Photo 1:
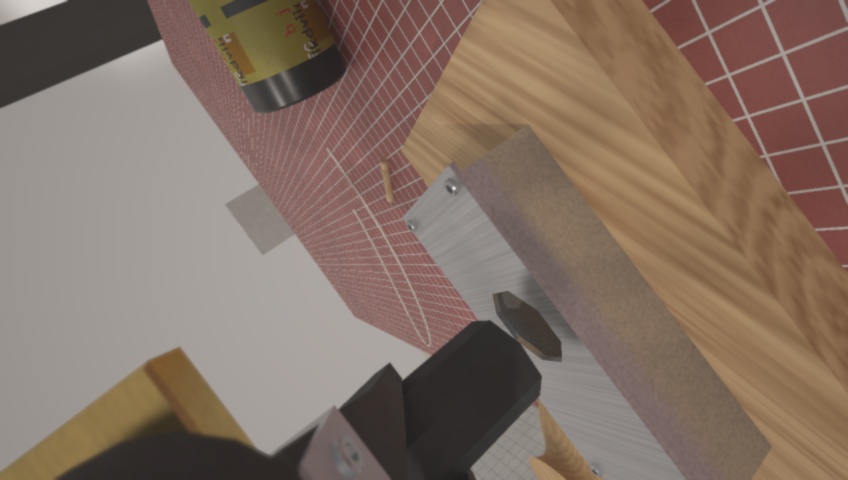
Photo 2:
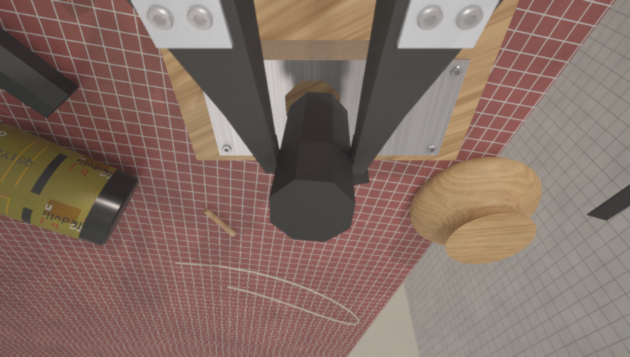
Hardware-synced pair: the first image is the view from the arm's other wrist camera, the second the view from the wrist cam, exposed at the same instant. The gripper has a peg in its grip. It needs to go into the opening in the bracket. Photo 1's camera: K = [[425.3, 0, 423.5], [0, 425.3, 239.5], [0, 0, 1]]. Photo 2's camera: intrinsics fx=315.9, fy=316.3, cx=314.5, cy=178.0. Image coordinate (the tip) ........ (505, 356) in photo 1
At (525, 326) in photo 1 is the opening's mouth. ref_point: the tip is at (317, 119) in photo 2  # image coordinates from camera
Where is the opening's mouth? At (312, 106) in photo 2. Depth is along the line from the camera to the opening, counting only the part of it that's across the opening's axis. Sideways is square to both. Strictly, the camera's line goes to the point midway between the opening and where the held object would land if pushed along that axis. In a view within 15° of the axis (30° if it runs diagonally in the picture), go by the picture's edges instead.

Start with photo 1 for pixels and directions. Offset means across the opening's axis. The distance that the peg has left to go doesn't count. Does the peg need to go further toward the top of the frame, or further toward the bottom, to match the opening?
Further toward the top
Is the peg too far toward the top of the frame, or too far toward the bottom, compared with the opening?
Too far toward the bottom
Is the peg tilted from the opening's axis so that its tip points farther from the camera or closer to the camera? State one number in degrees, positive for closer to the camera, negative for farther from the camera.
-4.8
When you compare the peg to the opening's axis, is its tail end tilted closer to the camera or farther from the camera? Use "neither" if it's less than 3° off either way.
closer
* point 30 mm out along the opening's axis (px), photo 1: (463, 385)
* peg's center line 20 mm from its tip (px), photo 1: (462, 396)
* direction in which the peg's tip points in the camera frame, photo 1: [0.75, -0.52, 0.41]
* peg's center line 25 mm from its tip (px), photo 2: (315, 145)
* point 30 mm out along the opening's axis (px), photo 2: (312, 138)
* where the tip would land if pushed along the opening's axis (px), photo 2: (317, 107)
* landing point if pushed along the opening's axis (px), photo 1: (529, 333)
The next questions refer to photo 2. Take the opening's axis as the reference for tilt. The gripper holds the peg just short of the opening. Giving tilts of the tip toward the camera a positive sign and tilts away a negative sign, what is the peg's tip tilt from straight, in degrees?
-4.3°
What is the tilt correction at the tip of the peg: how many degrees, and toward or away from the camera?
4.3° toward the camera
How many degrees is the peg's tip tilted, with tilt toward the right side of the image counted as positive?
2.3°
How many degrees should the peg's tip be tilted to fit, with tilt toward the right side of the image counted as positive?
-2.3°
